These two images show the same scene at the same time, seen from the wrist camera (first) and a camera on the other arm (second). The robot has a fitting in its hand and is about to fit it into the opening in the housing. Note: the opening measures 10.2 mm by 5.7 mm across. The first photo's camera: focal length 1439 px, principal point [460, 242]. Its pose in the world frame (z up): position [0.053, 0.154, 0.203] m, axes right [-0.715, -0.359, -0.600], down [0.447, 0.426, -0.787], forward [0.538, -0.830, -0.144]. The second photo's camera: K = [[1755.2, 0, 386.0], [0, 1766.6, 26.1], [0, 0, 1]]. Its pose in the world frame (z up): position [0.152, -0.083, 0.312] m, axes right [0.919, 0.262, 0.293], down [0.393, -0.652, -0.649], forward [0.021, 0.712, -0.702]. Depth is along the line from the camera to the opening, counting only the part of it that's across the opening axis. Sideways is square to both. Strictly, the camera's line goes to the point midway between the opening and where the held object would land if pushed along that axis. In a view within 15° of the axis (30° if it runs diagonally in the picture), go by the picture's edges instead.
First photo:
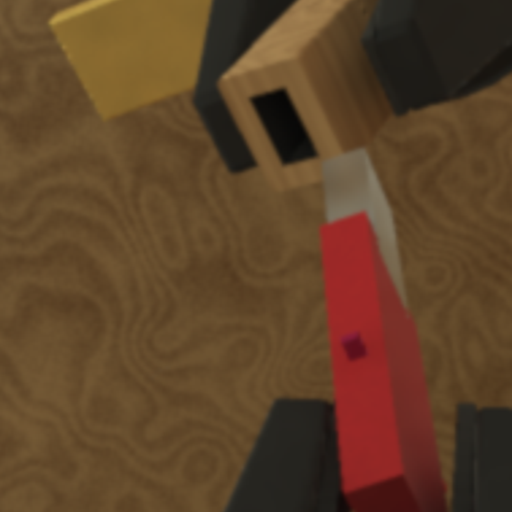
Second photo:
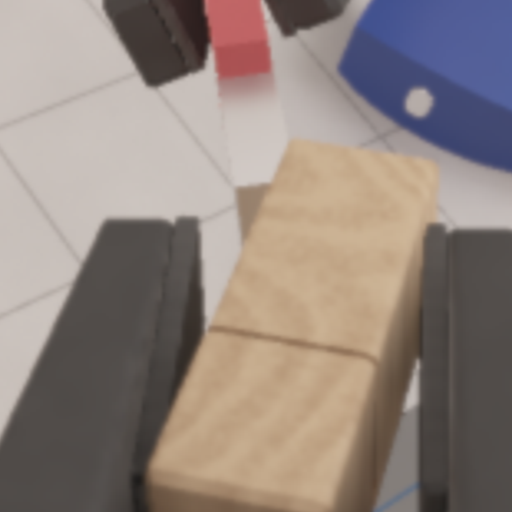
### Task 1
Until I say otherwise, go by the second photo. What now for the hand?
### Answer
Tilt the fitting's rear end 17.5° right and 16.6° toward the camera, pivoting on its leading end. Roll it 5.8° counterclockwise, as seen from its rear end. Shift the fitting 7.1 mm right and 9.8 mm toward the camera. Then guide it straight in.
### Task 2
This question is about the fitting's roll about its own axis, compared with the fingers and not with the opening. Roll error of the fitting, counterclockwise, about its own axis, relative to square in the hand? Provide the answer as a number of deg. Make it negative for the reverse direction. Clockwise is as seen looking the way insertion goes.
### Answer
19.4
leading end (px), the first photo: [356, 185]
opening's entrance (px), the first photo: [284, 127]
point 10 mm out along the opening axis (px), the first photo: [252, 164]
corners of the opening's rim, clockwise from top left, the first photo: [247, 97], [285, 86], [320, 156], [283, 166]
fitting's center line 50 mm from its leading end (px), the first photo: [394, 463]
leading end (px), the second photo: [270, 229]
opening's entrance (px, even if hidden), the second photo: [361, 229]
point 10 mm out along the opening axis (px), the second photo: [389, 151]
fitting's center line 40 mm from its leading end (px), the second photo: [235, 29]
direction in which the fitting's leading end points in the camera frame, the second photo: [0.15, 0.43, -0.89]
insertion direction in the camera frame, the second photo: [-0.22, 0.57, -0.79]
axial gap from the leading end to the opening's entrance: 6.0 mm
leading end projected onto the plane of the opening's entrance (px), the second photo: [250, 277]
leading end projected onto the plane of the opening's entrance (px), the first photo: [373, 161]
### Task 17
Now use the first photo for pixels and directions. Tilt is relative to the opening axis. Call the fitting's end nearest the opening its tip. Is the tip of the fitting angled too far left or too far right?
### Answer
Too far left
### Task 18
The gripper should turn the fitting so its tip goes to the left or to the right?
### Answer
So the tip goes to the right.
